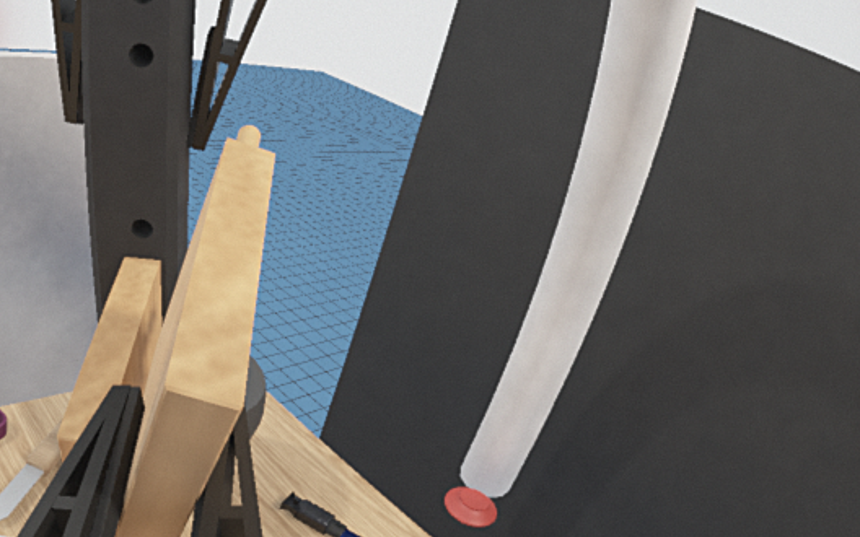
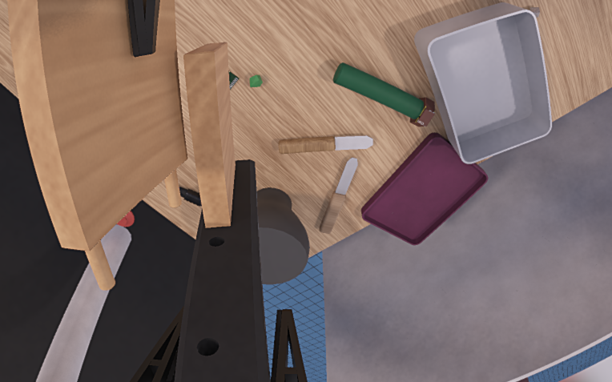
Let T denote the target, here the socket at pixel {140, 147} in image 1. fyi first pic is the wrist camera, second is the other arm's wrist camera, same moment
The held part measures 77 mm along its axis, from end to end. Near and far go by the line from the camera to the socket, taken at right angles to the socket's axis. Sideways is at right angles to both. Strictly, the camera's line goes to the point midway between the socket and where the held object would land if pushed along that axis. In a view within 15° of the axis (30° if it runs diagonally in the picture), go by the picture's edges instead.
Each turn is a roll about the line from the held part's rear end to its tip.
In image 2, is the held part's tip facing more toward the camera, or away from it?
Away

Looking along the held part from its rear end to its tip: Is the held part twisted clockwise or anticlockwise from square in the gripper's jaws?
Clockwise

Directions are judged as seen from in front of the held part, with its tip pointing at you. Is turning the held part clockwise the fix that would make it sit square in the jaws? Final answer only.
Yes
